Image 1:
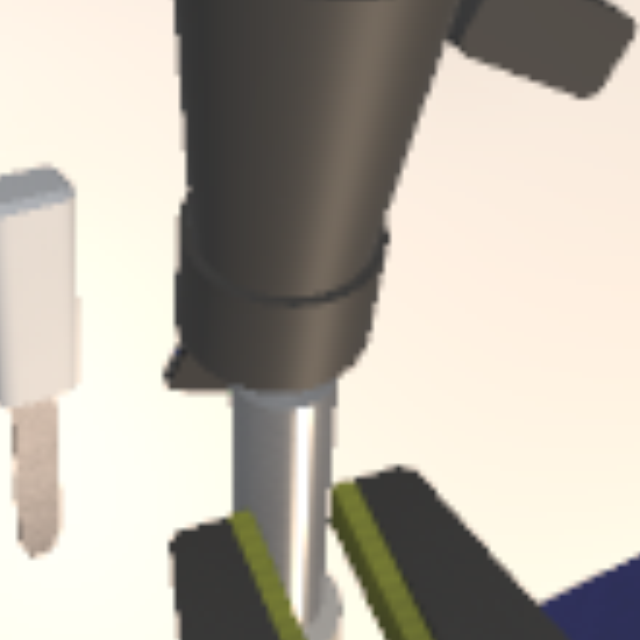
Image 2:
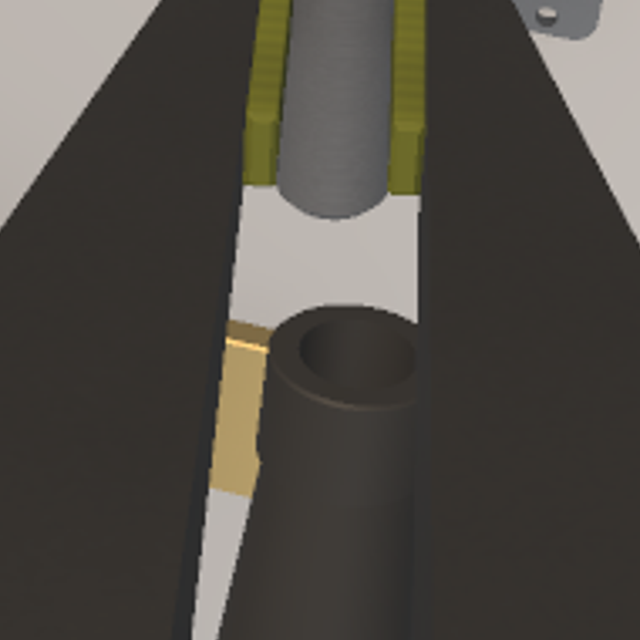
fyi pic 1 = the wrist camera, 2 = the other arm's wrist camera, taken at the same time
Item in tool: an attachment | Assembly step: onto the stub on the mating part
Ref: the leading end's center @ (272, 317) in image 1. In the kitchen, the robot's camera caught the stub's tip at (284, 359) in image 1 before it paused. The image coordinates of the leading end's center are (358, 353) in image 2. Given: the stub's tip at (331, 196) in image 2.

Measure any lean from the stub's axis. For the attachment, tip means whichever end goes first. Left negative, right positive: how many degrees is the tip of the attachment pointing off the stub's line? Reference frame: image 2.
4°
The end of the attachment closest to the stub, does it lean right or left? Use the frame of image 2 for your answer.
It leans right.
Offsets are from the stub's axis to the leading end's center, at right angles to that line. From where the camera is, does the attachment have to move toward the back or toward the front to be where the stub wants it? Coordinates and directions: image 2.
back
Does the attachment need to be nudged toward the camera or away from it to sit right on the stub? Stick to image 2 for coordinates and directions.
Away from it
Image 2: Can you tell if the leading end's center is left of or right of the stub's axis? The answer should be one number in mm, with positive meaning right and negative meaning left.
+3.1
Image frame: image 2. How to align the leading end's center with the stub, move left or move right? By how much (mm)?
left, 3.1 mm
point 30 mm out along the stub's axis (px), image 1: (292, 97)
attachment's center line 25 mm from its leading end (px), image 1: (304, 72)
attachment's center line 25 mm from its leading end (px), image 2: (324, 582)
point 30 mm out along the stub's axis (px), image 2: (315, 475)
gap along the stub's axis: 12.4 mm
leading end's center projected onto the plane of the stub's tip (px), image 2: (366, 231)
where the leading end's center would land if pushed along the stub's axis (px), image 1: (271, 412)
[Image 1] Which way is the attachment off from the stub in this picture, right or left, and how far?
Left, 1.1 mm
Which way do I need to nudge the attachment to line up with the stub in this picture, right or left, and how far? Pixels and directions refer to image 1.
Right, 1.1 mm
